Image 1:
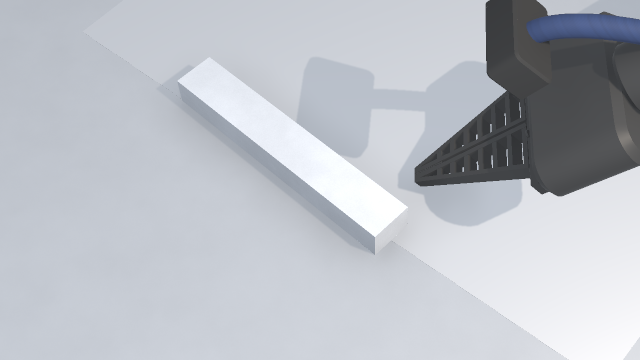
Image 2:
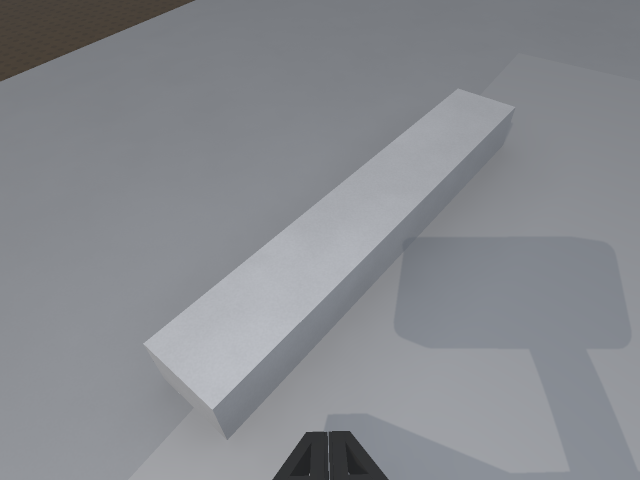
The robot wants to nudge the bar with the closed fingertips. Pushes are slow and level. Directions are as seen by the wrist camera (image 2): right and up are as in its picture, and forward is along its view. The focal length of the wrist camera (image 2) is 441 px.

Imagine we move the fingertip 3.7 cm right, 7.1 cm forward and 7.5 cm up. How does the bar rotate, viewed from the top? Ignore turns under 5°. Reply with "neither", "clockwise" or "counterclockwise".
neither
